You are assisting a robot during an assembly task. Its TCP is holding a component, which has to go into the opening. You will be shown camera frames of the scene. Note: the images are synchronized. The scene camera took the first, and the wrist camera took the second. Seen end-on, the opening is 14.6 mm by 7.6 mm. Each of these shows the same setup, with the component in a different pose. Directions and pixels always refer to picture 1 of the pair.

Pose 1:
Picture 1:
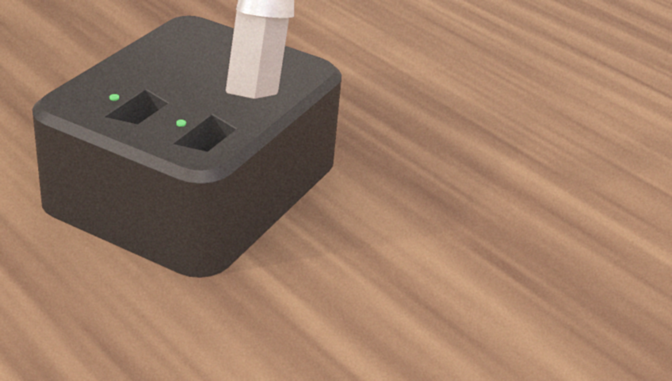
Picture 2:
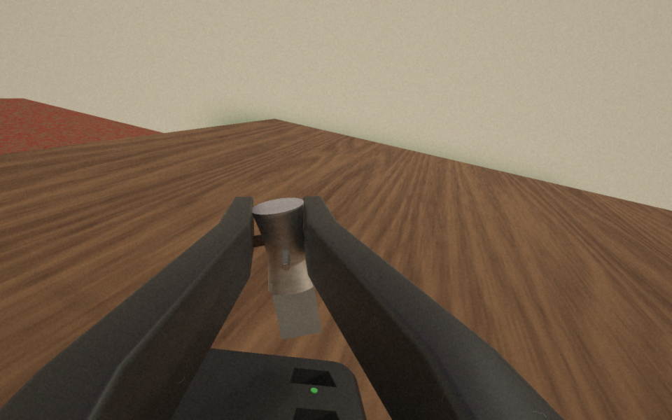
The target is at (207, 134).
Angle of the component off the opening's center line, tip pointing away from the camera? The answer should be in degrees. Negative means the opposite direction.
-19
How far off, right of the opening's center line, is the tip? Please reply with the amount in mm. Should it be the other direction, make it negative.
+9.6

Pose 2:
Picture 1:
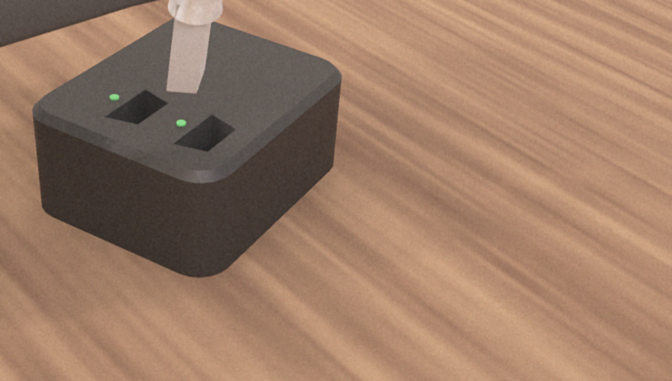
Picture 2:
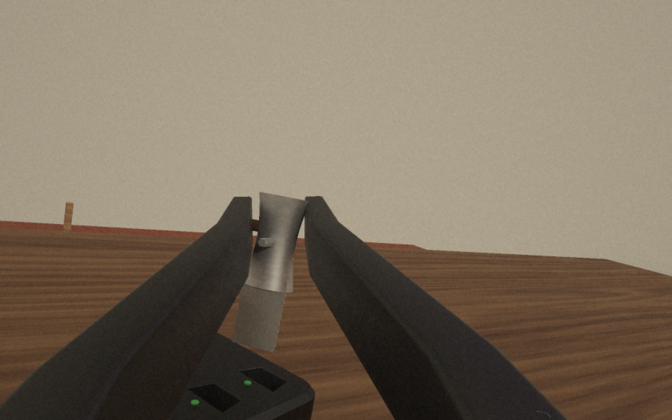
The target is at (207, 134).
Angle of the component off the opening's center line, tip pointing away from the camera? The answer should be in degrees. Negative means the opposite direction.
+1
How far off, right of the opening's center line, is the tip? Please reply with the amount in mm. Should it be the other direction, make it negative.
-4.5

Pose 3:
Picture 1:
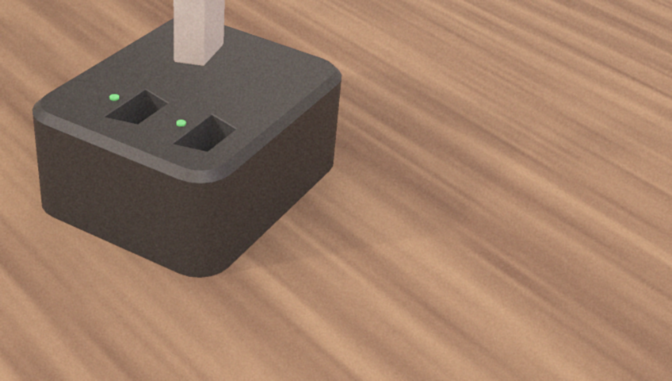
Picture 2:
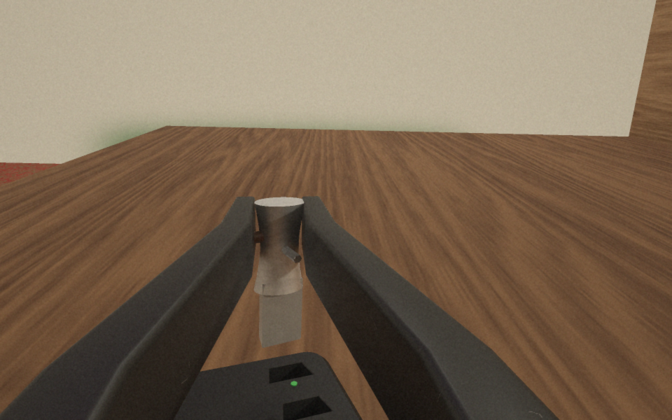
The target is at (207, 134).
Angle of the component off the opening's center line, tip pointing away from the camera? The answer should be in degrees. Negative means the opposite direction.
+3
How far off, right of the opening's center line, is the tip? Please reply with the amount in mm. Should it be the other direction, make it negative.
-1.6

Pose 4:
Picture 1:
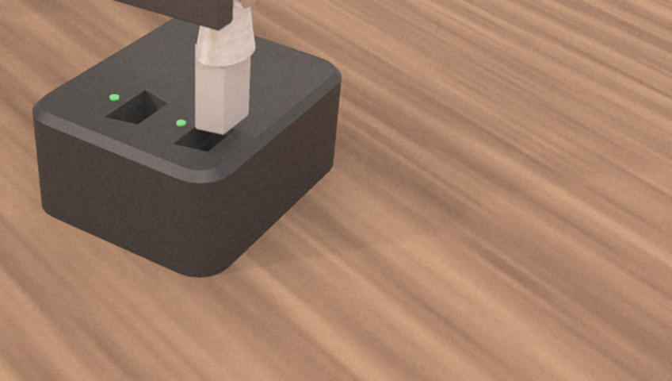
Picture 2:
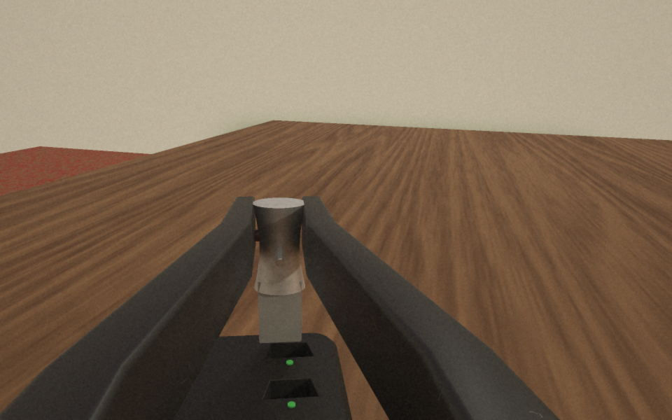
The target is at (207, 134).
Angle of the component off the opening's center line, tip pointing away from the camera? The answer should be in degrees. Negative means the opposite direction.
0
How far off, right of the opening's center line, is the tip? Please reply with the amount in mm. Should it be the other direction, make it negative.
+3.5

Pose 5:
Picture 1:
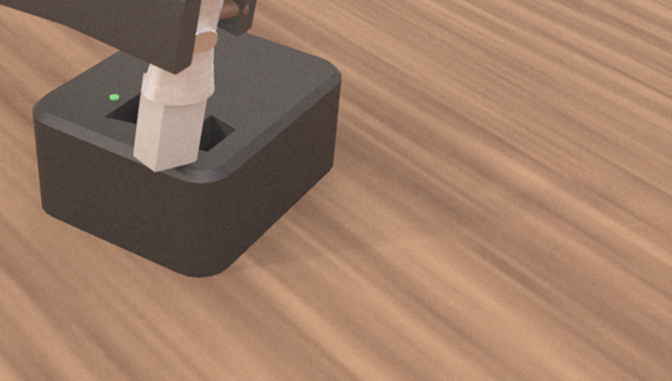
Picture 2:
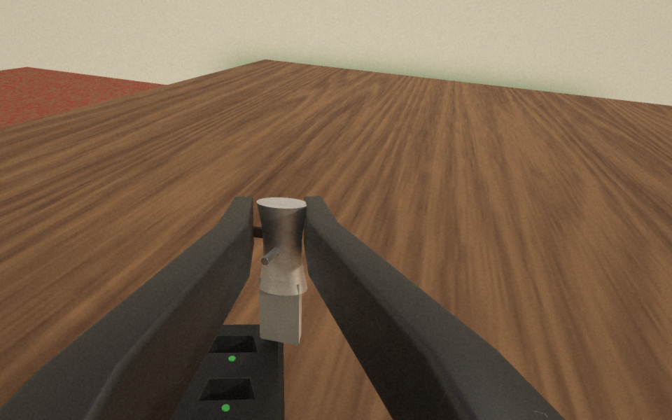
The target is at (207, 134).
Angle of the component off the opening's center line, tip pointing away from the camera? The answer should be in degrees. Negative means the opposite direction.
+3
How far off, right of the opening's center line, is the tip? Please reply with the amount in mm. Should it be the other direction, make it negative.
-8.1
